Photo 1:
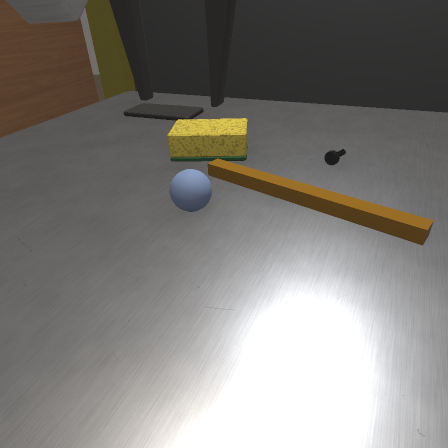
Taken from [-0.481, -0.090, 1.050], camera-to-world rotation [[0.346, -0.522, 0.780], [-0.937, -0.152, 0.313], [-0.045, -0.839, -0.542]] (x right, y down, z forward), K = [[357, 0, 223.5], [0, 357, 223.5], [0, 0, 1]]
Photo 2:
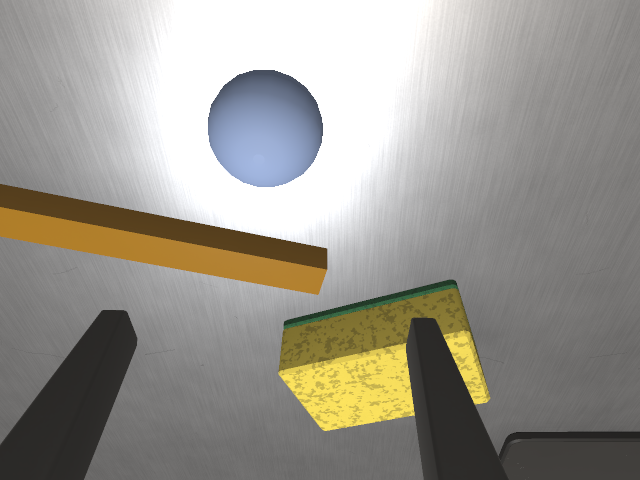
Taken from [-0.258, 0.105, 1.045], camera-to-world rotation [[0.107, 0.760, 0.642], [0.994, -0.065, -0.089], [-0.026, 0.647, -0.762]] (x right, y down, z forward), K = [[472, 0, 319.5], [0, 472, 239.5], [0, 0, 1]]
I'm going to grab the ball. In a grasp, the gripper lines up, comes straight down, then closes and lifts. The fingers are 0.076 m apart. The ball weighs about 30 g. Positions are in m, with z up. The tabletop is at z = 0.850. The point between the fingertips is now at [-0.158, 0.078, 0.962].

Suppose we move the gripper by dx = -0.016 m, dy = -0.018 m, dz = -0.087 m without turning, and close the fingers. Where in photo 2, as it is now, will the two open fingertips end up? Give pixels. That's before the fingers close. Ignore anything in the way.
[145, 131] and [336, 134]

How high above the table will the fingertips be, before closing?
0.025 m

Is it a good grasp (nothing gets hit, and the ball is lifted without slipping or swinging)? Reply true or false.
true

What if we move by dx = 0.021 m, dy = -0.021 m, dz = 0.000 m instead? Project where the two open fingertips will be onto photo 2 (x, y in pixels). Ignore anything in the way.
[92, 371] and [339, 378]

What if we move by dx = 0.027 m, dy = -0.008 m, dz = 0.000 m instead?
[138, 381] and [380, 388]

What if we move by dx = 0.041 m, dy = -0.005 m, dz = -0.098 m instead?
[218, 223] and [373, 227]

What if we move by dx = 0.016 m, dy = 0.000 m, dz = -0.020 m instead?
[170, 308] and [400, 314]
